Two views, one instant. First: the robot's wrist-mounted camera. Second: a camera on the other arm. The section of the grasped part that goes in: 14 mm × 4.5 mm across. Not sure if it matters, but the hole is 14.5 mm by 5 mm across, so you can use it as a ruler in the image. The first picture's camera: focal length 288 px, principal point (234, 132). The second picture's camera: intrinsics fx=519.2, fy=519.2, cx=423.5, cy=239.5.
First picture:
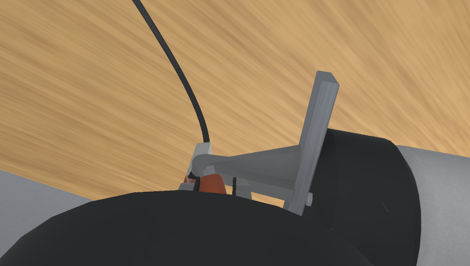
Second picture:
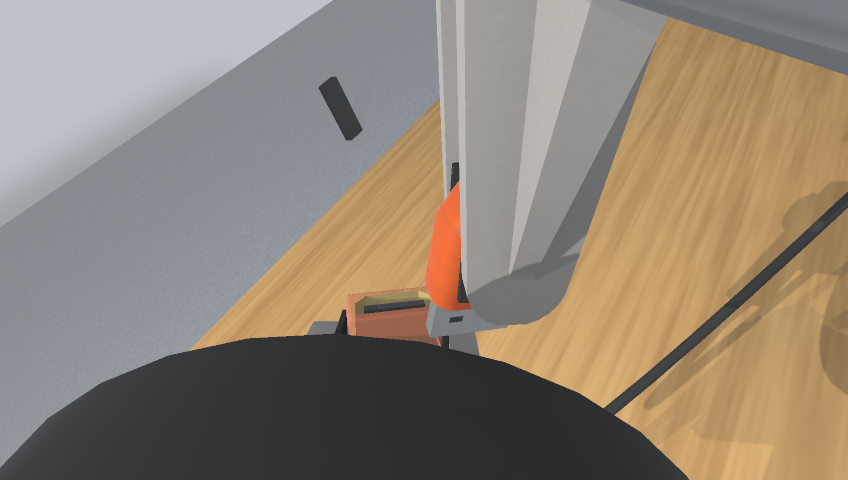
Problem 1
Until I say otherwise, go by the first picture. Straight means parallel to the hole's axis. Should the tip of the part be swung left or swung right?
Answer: It should be swung right.
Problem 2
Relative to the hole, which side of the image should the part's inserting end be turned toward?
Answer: Right
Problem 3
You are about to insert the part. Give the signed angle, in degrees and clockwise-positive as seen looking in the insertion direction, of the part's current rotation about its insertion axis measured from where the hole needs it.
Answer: -3°
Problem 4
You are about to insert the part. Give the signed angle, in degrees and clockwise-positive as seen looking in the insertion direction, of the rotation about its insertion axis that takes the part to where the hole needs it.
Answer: +3°
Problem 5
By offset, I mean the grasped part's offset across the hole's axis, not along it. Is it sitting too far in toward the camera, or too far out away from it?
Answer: Too far in toward the camera
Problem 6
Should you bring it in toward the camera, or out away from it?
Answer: Out away from it
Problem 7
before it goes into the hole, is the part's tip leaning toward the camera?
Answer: no
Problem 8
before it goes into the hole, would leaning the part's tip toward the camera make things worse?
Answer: no
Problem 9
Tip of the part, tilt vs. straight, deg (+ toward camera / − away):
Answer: -6°
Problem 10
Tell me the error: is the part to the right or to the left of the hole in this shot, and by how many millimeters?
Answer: To the right, 5 millimeters
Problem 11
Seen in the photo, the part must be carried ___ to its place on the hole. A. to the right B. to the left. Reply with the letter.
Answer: B
